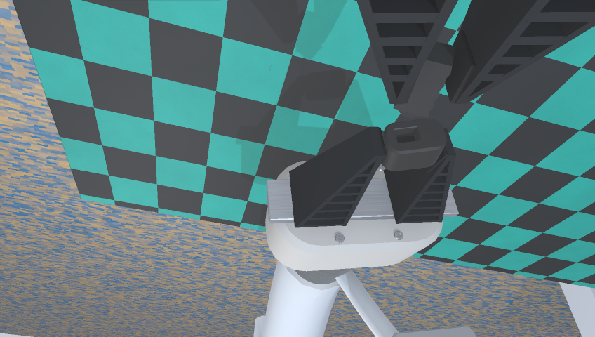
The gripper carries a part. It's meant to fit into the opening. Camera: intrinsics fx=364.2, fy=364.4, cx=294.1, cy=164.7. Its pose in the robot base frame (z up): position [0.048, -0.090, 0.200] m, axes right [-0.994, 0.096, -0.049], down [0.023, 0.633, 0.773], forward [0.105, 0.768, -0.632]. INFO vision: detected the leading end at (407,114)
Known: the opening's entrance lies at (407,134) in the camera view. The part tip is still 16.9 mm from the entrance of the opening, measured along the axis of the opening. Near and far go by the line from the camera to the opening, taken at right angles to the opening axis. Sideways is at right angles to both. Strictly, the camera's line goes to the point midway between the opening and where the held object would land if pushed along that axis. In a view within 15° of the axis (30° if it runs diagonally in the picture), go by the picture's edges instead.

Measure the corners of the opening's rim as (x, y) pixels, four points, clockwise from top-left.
(394,129), (417,126), (421,139), (397,142)
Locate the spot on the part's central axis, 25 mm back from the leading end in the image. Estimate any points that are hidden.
(430,62)
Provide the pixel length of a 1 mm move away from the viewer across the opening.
2.1
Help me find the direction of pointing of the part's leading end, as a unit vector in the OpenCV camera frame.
[0.00, 0.50, 0.87]
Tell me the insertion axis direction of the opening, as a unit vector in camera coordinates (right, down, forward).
[0.07, 0.46, 0.89]
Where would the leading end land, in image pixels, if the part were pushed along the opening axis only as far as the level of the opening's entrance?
(399,139)
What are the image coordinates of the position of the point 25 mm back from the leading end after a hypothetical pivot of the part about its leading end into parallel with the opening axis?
(424,65)
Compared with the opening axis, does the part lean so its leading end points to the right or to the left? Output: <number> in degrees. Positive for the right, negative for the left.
-3
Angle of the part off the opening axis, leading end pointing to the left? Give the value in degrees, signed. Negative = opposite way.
3
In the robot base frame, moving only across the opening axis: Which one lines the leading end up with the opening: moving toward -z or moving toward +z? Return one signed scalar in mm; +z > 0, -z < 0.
-2.0
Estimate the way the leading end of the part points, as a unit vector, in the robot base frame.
[0.10, 0.98, -0.17]
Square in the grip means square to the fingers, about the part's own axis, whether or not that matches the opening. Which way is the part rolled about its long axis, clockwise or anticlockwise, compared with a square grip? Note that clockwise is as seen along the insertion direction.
Clockwise
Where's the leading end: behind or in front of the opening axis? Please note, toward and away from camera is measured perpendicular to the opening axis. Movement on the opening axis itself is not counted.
In front
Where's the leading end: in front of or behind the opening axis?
In front
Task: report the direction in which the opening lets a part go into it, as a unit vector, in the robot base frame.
[0.03, 0.98, -0.21]
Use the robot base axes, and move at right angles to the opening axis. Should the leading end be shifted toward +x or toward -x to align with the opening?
-x
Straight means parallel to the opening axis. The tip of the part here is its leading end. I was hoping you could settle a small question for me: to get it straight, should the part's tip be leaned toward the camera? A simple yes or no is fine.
No
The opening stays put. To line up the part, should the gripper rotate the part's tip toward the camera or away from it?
Rotate the tip 4° away from the camera.
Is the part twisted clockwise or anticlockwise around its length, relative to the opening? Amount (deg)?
Clockwise, 25 deg
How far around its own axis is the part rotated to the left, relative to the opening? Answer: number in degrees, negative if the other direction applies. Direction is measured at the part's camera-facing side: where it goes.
25
